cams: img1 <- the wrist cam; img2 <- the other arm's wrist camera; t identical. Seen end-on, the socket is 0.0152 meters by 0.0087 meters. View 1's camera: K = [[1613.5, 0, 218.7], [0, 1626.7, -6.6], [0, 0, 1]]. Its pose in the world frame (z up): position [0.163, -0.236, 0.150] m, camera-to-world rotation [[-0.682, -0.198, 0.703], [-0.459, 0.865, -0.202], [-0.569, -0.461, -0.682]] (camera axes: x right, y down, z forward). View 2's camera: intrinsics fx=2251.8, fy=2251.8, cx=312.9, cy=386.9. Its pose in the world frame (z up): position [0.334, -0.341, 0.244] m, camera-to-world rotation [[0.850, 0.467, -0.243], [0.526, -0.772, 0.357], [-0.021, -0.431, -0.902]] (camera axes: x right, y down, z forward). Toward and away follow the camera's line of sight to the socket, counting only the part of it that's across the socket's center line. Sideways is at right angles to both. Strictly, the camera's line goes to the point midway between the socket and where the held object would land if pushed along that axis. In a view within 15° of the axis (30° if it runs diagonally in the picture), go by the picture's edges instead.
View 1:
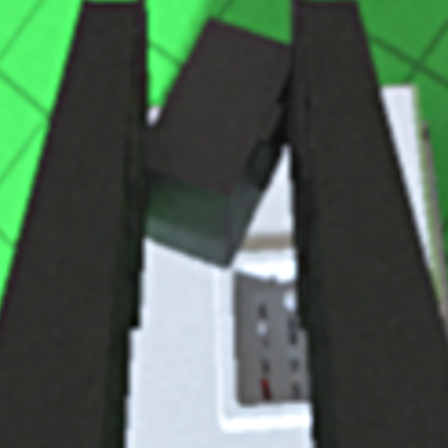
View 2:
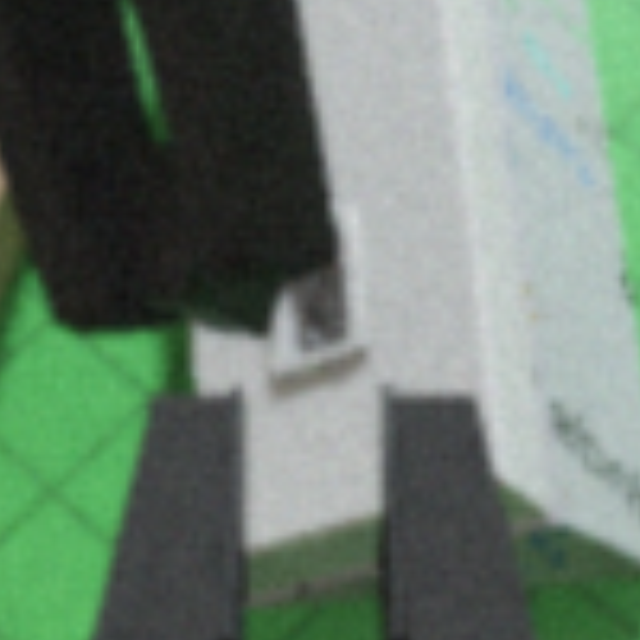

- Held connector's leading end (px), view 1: (218, 191)
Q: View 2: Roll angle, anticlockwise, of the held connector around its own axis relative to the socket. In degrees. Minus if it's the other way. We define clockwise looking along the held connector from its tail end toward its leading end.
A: -24.7
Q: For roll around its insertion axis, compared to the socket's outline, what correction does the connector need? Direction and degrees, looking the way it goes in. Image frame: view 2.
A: Counterclockwise 24.7°
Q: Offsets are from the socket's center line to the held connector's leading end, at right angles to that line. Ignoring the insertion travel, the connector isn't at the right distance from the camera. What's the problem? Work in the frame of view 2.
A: It's too close to the camera.
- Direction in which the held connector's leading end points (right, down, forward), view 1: [0.00, 0.60, 0.80]
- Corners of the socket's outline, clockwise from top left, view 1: (230, 266), (313, 259), (324, 401), (235, 408)
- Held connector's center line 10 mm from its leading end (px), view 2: (200, 236)
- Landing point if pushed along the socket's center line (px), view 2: (344, 332)
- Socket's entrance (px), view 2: (311, 290)
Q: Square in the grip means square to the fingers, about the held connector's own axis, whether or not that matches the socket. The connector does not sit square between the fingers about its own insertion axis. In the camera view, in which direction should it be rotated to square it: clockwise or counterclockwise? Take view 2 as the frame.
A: Counterclockwise
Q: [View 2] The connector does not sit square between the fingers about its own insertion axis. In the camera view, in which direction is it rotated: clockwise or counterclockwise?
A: Clockwise
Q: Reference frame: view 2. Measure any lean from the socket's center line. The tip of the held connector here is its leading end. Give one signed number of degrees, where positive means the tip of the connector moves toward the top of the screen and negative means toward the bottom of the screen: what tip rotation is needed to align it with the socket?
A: -5.6
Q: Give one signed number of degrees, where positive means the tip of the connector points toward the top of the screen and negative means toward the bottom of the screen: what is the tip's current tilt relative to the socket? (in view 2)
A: 5.6
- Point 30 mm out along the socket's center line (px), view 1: (248, 190)
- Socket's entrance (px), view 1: (275, 332)
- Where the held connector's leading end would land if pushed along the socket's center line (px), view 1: (237, 276)
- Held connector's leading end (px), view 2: (259, 268)
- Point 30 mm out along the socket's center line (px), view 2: (166, 180)
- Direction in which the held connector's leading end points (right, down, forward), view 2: [0.58, 0.29, 0.76]
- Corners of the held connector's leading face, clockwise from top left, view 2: (247, 199), (309, 203), (272, 340), (210, 333)
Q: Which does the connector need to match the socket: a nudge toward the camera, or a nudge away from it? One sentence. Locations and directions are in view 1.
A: It needs a nudge toward the camera.
